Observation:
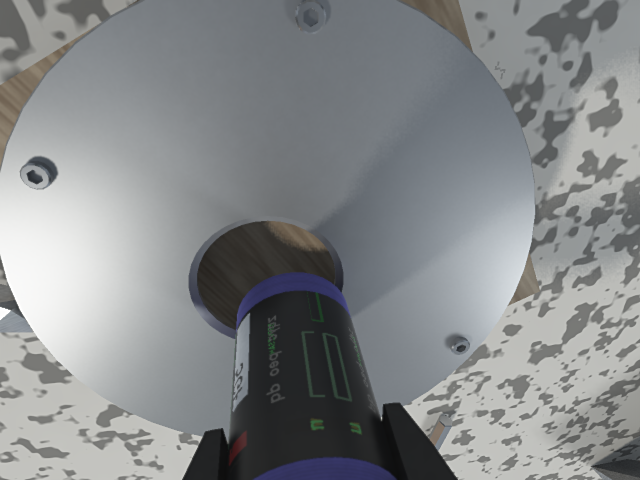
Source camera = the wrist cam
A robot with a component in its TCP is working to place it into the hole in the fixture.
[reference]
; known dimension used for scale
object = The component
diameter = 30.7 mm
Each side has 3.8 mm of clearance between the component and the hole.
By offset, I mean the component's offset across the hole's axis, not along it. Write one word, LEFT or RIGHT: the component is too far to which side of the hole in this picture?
RIGHT

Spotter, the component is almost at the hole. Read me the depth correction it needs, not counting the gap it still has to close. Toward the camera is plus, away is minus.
+8 mm
